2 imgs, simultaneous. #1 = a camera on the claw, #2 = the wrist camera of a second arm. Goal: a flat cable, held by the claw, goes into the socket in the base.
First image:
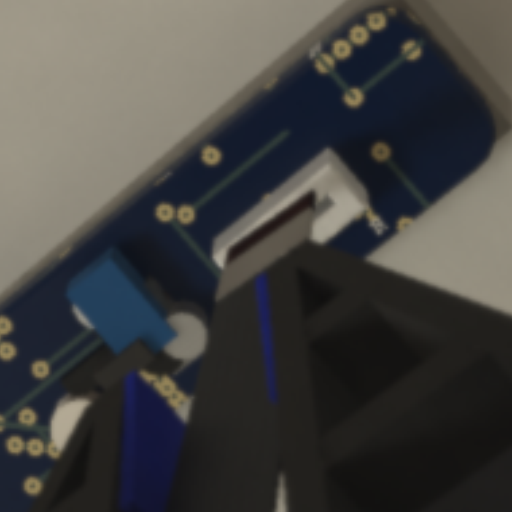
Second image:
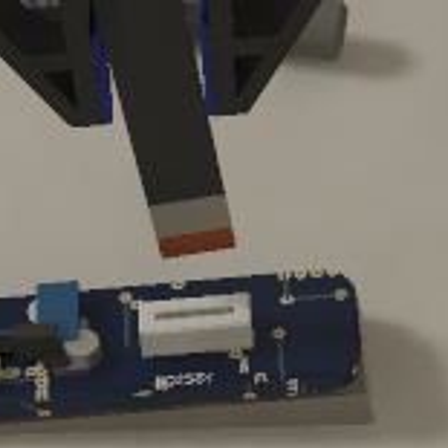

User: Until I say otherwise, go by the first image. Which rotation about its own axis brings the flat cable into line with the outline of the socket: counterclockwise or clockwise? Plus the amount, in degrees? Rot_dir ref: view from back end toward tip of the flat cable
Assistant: counterclockwise, 2 deg
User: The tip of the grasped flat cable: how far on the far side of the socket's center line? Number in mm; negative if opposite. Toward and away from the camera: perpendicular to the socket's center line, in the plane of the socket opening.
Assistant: -4.1
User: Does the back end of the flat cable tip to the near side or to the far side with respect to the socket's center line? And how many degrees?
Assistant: far side, 5 deg
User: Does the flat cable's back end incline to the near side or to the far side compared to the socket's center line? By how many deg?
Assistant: far side, 5 deg
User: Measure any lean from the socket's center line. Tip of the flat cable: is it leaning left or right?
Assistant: Right.
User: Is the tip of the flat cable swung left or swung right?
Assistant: It's swung right.
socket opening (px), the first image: (290, 233)
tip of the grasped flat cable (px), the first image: (272, 221)
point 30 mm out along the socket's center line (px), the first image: (293, 380)
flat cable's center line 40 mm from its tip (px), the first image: (221, 490)
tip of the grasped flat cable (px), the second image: (199, 251)
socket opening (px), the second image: (194, 311)
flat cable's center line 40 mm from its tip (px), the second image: (141, 14)
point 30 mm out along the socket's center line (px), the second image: (179, 146)
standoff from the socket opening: 7.2 mm
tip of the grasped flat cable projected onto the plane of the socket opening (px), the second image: (202, 288)
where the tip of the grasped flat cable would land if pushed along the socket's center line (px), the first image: (272, 194)
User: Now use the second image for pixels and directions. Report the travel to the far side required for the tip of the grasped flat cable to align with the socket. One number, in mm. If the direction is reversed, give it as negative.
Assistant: -4.3
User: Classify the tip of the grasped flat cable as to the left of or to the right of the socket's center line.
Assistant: right
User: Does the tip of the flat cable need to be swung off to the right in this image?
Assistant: No.
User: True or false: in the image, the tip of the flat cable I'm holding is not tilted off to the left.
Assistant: True
